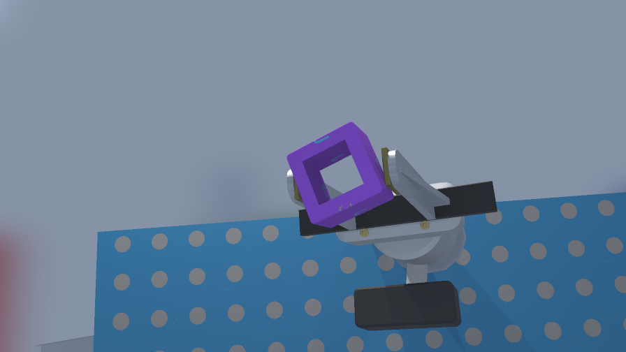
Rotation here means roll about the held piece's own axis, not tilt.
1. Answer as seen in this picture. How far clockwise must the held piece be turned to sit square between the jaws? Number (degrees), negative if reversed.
17

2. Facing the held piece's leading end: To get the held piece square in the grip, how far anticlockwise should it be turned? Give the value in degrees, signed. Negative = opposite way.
-17

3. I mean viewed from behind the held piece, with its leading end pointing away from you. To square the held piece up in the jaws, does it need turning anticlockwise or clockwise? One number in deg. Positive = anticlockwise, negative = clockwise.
17
